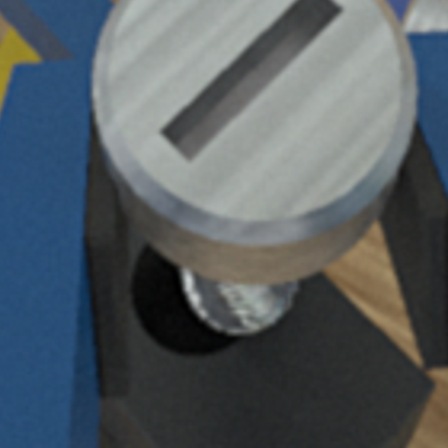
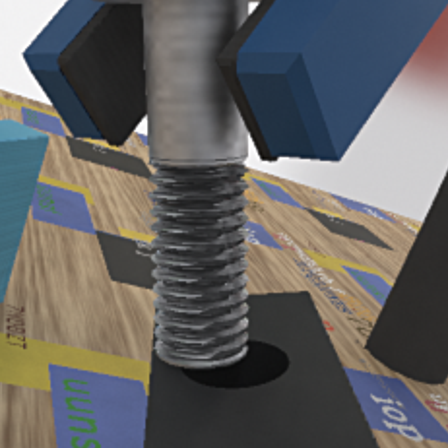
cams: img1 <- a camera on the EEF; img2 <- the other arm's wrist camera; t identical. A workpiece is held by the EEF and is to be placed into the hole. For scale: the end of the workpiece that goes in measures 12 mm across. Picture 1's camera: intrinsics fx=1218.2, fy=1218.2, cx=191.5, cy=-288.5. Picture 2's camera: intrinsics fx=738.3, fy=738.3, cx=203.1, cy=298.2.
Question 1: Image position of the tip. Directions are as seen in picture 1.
(239, 272)
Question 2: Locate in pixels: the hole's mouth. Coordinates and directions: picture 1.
(195, 285)
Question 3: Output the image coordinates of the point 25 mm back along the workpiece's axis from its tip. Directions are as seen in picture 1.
(245, 195)
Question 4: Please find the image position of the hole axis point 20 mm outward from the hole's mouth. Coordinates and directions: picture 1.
(191, 213)
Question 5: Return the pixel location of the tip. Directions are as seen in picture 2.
(201, 352)
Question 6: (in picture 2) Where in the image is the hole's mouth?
(234, 362)
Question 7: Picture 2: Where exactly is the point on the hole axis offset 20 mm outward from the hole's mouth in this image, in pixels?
(228, 205)
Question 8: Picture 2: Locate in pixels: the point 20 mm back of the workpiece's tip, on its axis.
(199, 195)
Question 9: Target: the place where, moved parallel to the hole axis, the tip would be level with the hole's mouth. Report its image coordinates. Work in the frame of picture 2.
(201, 355)
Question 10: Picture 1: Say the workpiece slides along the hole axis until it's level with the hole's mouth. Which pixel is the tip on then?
(239, 274)
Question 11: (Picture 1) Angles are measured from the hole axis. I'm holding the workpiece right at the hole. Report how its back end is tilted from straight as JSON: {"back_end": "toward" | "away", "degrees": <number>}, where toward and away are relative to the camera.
{"back_end": "toward", "degrees": 4}
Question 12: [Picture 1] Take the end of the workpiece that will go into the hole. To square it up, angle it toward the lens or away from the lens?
Toward the lens
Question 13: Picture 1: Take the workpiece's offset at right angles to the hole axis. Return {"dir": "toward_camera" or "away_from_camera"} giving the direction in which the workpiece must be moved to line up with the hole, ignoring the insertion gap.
{"dir": "toward_camera"}
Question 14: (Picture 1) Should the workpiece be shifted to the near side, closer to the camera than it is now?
Yes
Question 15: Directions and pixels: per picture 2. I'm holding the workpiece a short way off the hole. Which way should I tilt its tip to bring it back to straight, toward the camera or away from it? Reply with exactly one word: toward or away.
away
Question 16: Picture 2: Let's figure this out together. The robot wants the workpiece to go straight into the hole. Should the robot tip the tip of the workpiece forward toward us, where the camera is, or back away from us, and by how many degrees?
Back away from us, 3 degrees.
